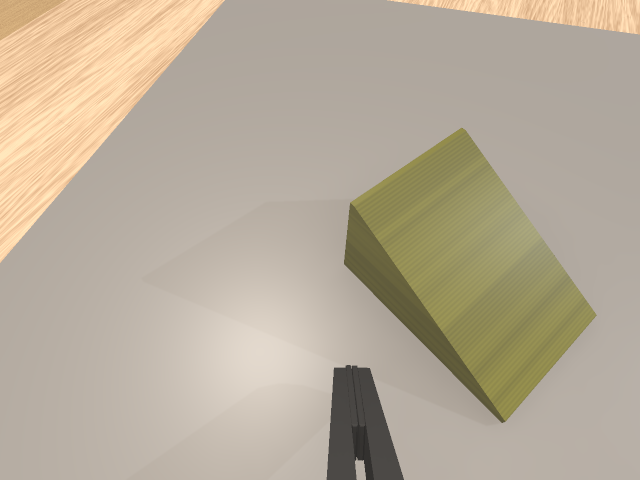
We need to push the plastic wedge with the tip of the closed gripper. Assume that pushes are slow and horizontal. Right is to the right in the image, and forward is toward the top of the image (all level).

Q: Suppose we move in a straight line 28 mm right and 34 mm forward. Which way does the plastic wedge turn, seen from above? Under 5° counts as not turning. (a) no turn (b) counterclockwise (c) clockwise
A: a

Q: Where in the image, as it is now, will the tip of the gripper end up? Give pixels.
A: [419, 289]

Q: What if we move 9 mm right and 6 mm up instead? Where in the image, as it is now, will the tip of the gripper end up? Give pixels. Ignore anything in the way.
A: [381, 376]

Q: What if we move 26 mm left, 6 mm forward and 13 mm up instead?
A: [271, 349]

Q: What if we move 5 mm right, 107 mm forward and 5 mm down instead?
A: [349, 160]
